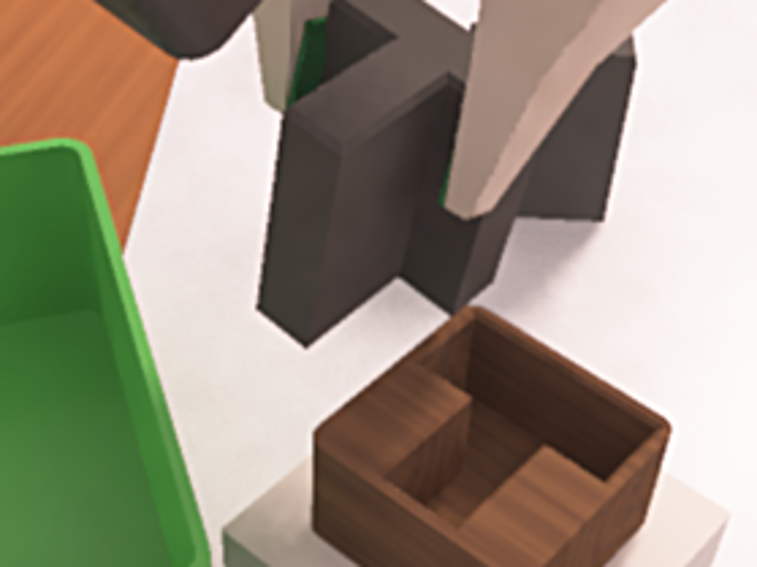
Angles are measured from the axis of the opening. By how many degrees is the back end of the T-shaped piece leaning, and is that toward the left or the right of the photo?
7°, toward the right.
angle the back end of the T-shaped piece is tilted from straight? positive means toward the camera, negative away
+5°
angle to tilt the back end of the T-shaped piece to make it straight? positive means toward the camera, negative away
-5°
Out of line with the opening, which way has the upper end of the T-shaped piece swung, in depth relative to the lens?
Toward the lens
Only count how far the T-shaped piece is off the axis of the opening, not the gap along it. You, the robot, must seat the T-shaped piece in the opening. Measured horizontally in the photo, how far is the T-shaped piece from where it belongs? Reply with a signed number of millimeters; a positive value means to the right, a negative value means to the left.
-29.4 mm
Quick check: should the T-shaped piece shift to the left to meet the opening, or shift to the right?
It should shift to the right.
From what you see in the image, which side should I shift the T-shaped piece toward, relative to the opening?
The right
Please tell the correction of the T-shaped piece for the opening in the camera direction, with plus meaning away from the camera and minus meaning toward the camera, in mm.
-25.1 mm
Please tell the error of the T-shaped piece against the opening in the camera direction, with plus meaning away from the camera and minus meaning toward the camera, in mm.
+25.1 mm
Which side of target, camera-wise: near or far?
Far.
